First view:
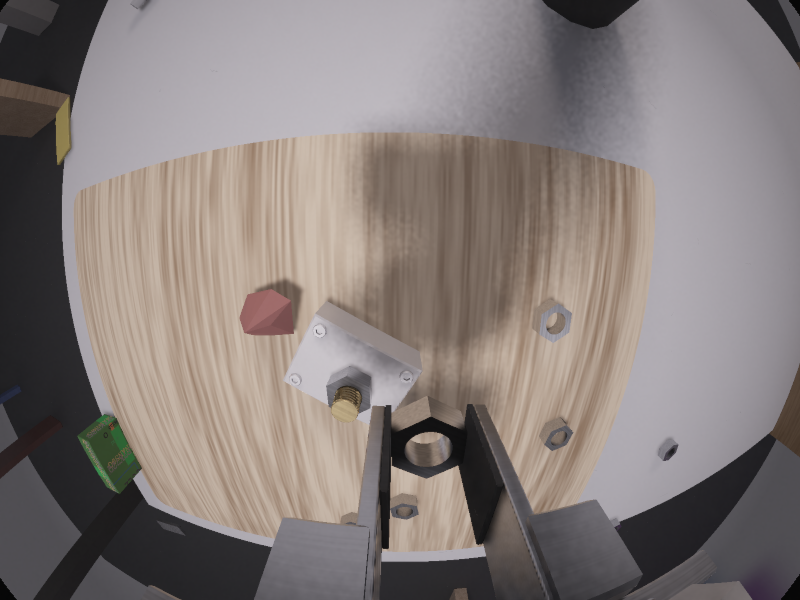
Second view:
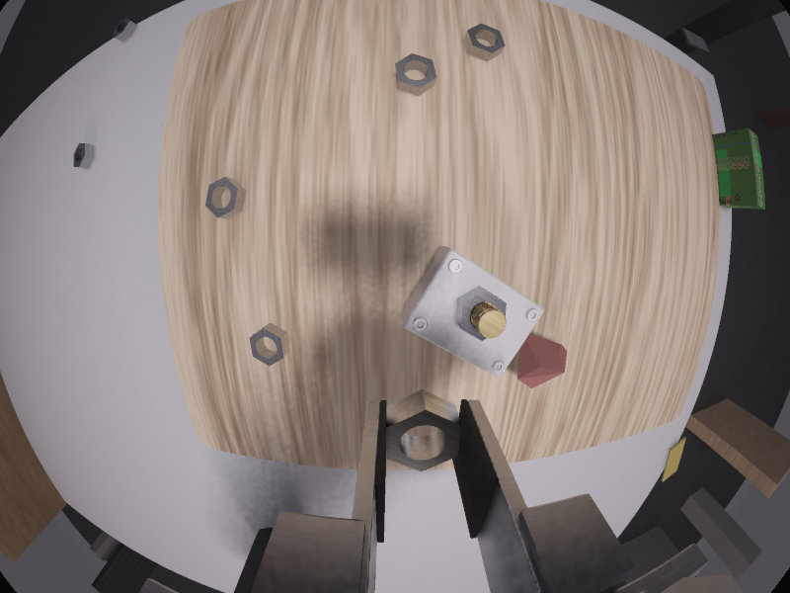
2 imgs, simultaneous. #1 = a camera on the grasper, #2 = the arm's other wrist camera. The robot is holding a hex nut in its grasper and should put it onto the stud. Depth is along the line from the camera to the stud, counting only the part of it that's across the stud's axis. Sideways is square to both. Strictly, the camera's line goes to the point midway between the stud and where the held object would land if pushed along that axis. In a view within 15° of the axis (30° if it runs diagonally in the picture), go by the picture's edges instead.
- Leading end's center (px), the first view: (425, 427)
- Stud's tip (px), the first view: (344, 412)
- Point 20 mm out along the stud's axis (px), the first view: (336, 443)
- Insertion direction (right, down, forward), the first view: [0.00, -0.23, 0.97]
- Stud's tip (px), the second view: (492, 324)
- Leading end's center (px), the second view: (420, 420)
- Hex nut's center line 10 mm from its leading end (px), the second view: (423, 443)
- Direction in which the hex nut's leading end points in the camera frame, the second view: [0.00, -0.22, 0.98]
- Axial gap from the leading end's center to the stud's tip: 33.1 mm
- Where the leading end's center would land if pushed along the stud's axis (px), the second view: (413, 370)
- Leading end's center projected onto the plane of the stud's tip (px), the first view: (418, 374)
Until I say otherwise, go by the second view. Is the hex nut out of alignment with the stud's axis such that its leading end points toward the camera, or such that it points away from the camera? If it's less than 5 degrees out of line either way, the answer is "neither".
neither
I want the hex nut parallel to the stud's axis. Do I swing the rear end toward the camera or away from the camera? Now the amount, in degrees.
1 degree toward
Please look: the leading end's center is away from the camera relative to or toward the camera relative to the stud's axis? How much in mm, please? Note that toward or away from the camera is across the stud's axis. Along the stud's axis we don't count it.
2.3 mm away
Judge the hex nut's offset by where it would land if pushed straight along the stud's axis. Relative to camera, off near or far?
Far
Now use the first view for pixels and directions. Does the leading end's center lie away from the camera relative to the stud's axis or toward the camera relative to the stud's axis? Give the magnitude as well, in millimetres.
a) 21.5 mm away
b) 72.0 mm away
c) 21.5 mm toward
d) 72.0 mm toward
c
